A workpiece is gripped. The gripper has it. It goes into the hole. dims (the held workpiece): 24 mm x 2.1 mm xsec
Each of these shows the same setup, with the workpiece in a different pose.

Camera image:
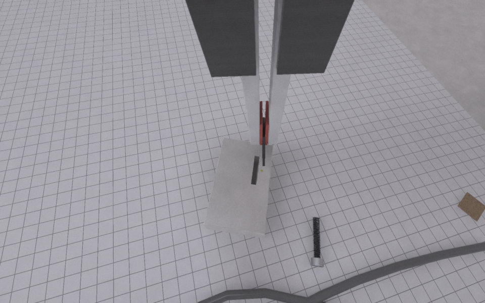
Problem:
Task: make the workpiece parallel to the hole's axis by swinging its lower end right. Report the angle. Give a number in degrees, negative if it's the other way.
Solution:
-11

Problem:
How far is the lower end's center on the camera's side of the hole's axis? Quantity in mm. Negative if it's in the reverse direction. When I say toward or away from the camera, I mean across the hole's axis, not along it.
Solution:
-13

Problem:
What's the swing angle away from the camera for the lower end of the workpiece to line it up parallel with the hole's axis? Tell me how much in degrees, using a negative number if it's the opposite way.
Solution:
15

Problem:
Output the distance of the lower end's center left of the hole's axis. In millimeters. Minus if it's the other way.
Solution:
-3

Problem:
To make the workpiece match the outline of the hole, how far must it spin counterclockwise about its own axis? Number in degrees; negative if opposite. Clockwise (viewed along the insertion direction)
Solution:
-5

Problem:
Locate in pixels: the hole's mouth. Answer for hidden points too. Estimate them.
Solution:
[255, 169]

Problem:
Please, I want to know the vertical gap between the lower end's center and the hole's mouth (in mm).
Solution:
4

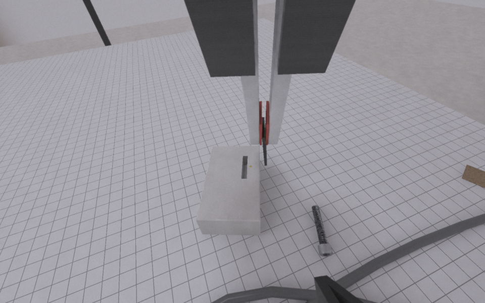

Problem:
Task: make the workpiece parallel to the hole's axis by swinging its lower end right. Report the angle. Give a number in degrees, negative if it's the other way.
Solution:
-4

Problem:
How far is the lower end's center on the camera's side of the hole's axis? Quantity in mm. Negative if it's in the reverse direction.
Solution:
-5

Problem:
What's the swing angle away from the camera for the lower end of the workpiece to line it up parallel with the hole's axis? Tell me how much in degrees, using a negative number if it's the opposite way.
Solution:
-2

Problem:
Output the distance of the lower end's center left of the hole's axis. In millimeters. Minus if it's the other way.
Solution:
-18

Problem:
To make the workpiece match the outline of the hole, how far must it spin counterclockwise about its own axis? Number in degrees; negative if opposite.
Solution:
0

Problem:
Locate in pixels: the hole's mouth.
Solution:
[244, 166]

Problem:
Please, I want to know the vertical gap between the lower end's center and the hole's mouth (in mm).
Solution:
8

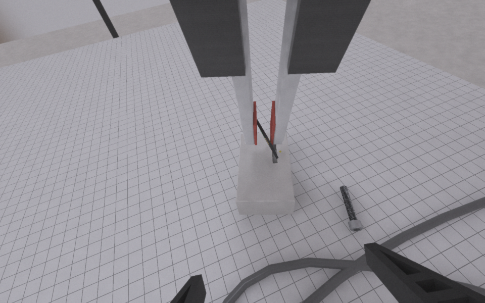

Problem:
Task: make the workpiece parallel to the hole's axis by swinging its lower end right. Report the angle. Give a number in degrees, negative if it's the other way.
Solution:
-11

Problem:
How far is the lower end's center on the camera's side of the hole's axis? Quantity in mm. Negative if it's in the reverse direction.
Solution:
5

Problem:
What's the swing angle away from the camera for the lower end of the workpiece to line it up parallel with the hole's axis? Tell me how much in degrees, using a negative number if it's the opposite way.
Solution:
-18

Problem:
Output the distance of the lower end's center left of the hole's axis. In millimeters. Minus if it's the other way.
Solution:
3

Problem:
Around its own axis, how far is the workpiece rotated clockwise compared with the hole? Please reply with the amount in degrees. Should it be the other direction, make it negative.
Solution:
-23

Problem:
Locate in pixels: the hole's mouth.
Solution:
[274, 151]

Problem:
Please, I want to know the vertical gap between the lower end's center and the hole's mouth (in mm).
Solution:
11

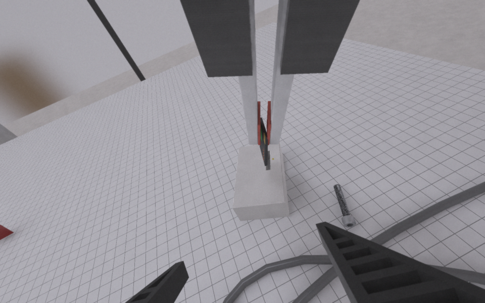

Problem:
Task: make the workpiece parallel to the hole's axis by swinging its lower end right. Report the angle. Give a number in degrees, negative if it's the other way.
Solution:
13

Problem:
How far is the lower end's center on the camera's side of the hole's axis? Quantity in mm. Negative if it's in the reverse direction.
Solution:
19

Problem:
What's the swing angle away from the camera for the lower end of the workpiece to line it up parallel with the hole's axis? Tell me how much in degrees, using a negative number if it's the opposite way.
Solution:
-3

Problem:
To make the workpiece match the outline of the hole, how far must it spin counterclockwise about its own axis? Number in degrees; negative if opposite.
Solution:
-10

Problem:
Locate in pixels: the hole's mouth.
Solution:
[267, 159]

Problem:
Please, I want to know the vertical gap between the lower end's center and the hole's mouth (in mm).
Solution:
26

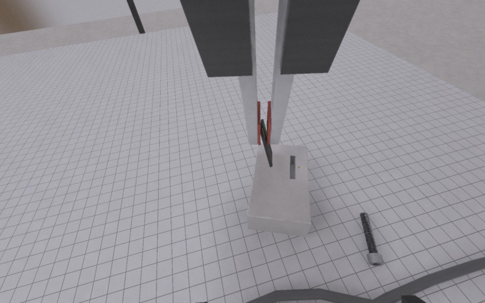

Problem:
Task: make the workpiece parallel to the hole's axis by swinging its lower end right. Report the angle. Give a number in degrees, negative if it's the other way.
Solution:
-17

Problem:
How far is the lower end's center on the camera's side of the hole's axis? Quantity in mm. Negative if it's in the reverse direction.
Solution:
5

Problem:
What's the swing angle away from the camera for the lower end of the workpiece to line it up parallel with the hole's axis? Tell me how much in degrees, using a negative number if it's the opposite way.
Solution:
17

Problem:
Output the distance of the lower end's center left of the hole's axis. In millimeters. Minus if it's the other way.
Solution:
19

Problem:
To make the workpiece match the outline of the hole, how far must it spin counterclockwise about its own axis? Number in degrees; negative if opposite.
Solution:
-6

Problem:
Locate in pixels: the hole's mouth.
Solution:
[292, 166]

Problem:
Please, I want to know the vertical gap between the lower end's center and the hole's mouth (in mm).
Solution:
13

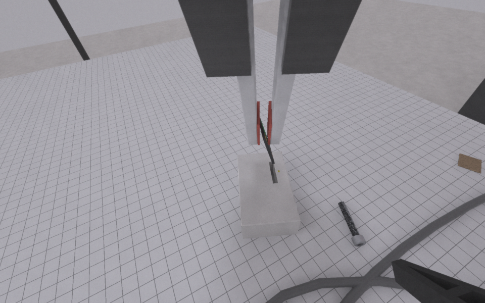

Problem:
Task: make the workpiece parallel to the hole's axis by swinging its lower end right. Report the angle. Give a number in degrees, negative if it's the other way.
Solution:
-14

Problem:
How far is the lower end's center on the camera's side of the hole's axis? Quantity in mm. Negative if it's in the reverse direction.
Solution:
0

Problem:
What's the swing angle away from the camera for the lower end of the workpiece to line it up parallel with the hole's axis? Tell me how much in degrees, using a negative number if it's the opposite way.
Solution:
-7

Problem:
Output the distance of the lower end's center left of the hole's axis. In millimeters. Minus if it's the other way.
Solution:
3

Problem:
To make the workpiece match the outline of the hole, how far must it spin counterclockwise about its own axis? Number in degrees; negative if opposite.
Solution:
-2

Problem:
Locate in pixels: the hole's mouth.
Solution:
[273, 171]

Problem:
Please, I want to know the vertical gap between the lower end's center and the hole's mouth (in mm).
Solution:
24

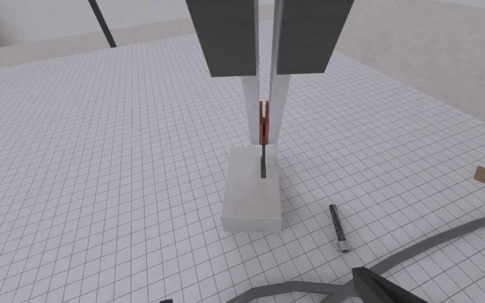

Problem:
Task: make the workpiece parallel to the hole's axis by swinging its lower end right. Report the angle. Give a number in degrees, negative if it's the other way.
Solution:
0

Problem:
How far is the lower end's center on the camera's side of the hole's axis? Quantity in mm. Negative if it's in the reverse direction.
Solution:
0

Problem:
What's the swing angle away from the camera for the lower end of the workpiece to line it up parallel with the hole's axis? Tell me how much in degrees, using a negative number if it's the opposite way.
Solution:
0

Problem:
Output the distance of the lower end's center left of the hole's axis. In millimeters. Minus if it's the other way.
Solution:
0

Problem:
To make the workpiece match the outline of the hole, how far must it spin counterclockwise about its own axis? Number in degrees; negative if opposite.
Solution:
0

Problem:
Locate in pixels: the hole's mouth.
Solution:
[263, 166]

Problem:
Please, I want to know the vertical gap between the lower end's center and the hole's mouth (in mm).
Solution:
14
